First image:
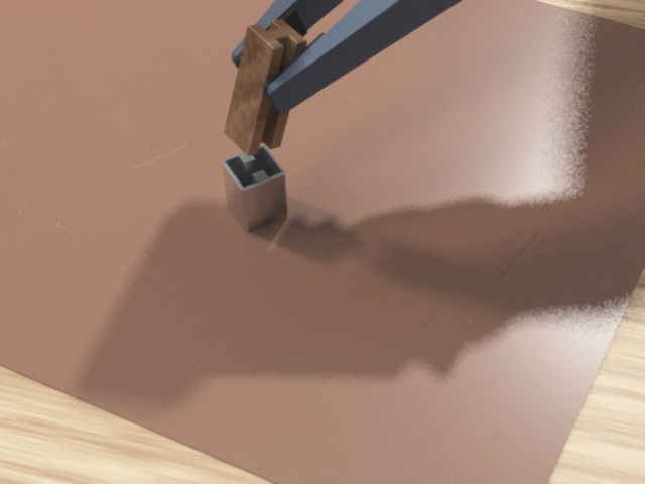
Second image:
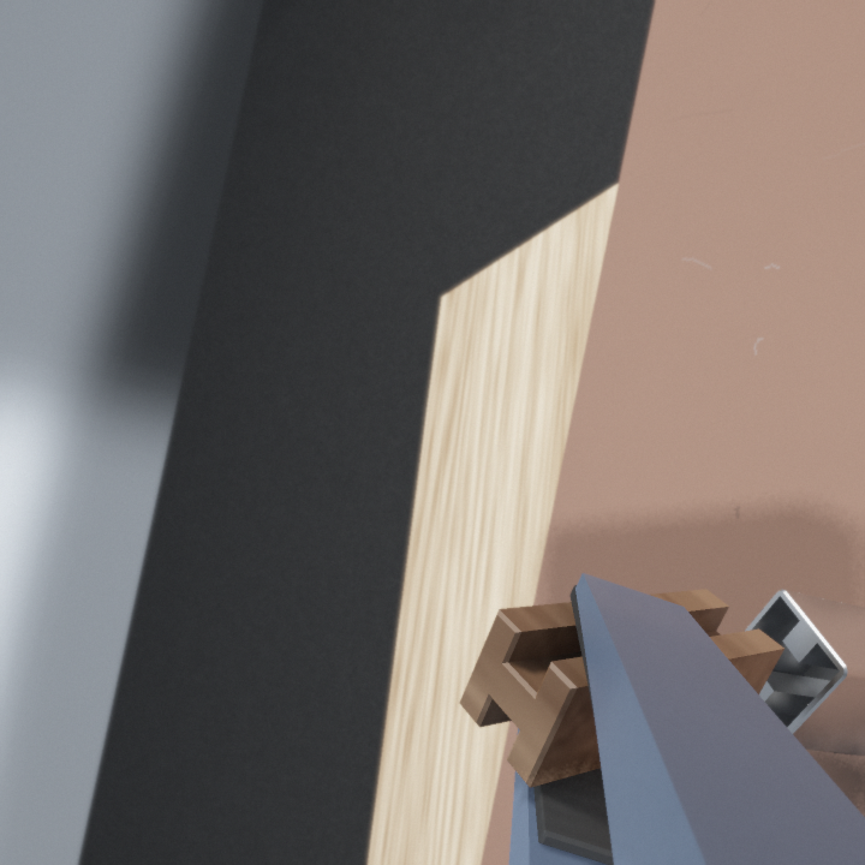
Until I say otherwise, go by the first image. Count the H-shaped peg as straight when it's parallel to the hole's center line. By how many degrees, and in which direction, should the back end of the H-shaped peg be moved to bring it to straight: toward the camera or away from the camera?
5°, toward the camera
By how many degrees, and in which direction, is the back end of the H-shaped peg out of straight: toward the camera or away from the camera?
5°, away from the camera
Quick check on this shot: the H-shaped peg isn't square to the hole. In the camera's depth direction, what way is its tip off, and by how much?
Toward the camera, 5°
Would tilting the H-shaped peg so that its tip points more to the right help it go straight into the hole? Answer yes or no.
yes
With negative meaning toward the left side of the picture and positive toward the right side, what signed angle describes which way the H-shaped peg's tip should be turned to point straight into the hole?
+15°
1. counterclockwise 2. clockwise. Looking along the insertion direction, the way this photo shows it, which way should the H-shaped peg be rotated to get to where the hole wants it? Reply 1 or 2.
2
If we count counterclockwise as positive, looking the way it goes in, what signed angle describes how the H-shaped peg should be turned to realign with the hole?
-10°
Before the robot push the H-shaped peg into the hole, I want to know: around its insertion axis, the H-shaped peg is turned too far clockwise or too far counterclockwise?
Too far counterclockwise
